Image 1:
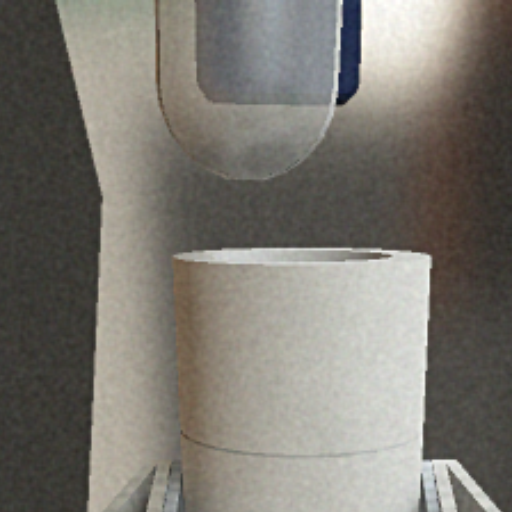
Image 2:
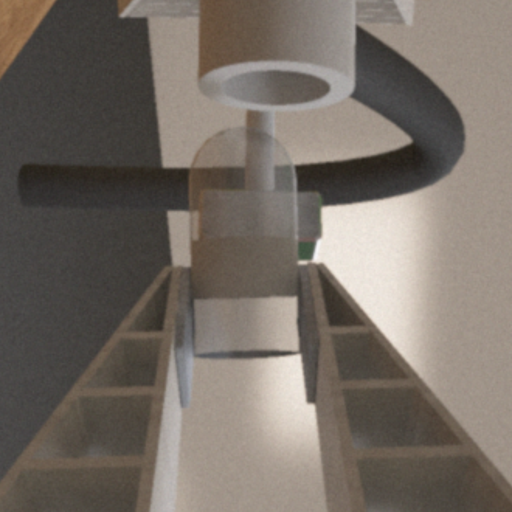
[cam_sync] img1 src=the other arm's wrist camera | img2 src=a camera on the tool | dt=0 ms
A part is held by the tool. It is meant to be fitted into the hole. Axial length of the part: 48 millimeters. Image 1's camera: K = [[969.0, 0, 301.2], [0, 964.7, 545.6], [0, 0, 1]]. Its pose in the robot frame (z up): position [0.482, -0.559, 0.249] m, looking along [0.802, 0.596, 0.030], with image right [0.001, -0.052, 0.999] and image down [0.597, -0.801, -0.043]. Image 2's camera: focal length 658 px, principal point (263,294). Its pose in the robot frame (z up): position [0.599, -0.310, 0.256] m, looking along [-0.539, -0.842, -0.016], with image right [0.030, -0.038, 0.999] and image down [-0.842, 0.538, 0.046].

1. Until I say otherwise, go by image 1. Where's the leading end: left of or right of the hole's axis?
left

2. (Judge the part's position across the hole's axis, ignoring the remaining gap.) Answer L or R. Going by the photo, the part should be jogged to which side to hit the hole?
R

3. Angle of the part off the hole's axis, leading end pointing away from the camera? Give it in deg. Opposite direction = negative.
0

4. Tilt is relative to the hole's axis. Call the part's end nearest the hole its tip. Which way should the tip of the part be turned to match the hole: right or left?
Right

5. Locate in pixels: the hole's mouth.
(301,255)

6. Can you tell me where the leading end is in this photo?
(245,179)

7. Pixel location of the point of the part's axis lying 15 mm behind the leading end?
(247,50)

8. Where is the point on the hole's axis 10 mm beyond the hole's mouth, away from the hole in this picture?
(301,173)

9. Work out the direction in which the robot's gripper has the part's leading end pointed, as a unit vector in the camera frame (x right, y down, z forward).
[-0.04, 0.94, 0.34]

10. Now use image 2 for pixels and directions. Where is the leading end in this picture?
(241,129)

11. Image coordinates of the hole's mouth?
(275,89)

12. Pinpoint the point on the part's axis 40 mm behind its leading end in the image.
(246,317)

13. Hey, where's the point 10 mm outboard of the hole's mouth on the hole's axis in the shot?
(275,135)

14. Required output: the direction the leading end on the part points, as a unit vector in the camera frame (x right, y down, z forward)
[-0.03, -1.00, 0.01]

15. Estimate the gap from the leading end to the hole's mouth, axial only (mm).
9.3 mm

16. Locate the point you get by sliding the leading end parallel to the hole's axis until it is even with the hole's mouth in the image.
(241,85)

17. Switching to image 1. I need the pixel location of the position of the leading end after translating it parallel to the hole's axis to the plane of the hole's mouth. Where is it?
(246,254)

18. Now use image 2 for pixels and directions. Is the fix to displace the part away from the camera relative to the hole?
Yes

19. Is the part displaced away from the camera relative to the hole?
No

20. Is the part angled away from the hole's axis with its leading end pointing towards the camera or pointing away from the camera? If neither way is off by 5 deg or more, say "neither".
neither

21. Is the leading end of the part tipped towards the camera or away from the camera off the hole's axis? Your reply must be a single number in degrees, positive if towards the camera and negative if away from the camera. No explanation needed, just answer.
0
